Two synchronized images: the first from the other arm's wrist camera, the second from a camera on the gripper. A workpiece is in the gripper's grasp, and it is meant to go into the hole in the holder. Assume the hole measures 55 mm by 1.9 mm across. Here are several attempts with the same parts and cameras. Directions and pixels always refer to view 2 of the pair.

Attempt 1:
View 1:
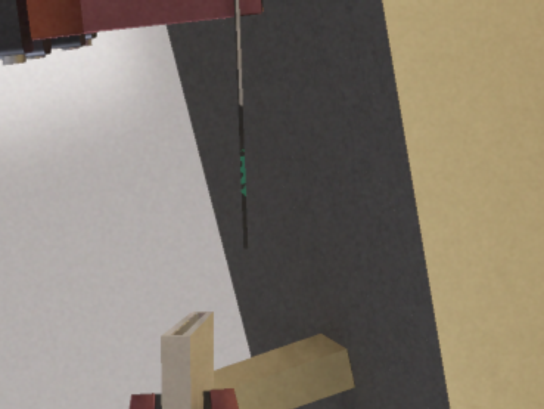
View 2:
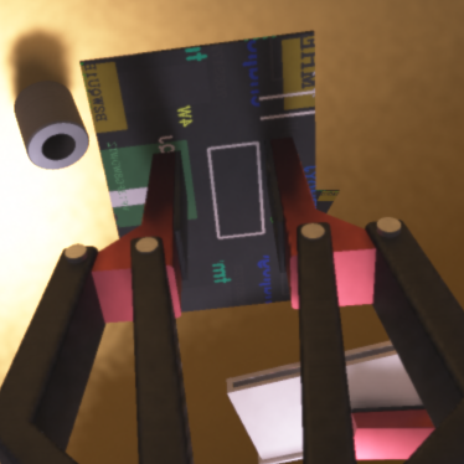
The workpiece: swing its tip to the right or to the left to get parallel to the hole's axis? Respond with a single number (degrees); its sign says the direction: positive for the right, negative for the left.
13.5
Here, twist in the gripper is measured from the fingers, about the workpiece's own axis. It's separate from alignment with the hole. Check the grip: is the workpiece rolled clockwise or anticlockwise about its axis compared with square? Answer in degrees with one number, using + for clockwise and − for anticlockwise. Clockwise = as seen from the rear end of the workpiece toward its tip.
-2.5
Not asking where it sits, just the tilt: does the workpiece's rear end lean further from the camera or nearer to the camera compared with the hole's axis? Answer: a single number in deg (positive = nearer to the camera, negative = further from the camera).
5.1

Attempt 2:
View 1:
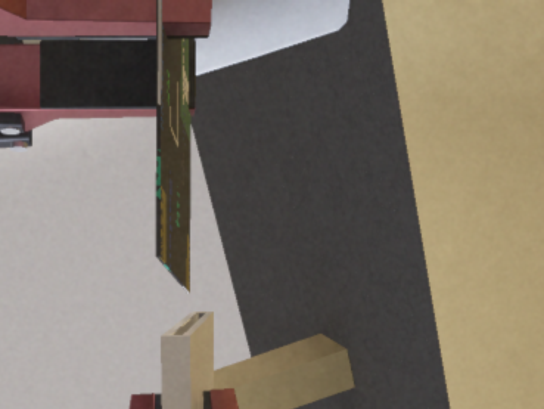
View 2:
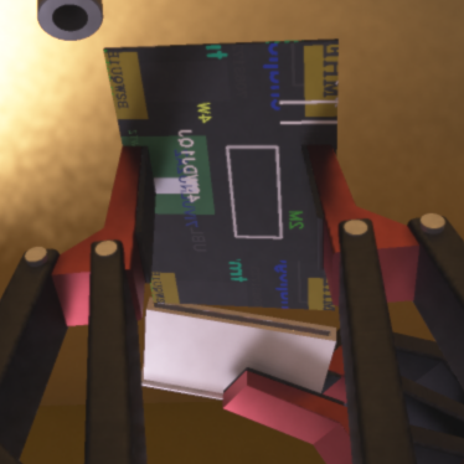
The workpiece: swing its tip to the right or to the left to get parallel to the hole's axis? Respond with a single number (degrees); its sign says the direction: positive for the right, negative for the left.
-10.0
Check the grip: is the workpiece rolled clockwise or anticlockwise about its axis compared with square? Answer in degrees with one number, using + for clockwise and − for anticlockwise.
9.2

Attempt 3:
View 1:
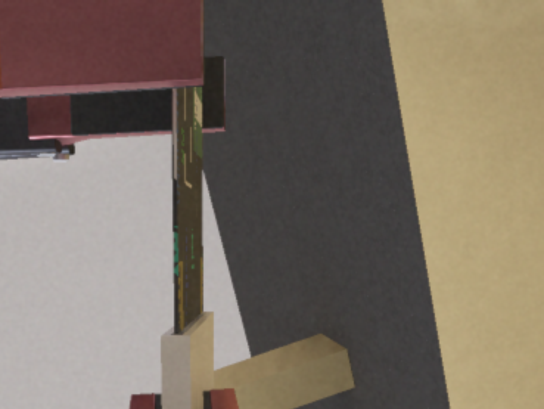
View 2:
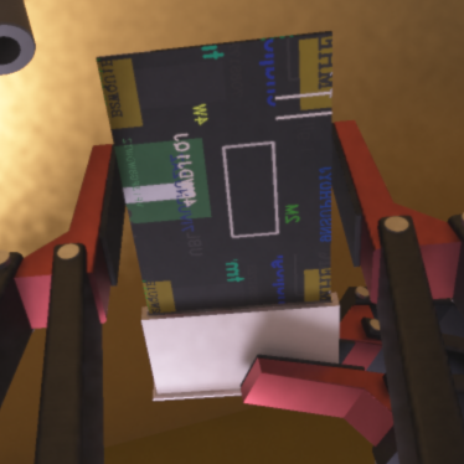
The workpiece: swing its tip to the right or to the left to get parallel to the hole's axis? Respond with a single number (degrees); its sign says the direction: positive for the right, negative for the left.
0.0
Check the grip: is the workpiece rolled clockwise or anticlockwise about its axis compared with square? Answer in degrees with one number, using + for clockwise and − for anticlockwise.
0.0
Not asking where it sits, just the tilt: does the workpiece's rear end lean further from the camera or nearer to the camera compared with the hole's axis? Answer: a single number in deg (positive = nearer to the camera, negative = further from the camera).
0.0

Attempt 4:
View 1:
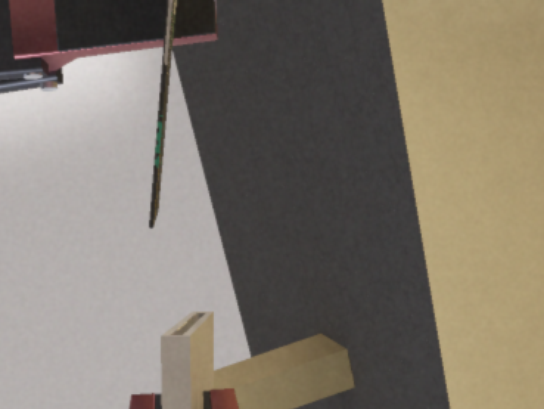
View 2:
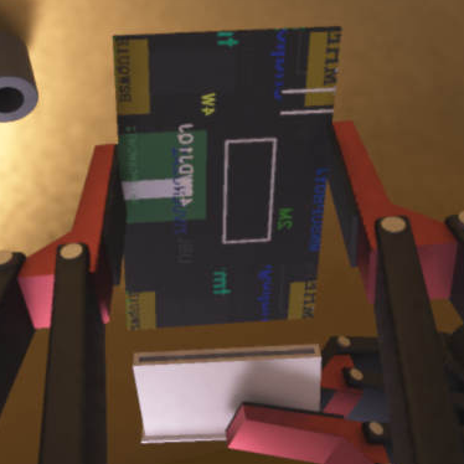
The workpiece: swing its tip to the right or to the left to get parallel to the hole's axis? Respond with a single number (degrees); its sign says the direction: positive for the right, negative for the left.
4.7
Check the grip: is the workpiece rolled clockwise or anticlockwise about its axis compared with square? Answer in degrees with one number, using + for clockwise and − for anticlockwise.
-7.4
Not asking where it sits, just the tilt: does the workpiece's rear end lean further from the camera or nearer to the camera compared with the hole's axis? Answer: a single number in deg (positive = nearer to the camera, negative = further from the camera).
-6.6
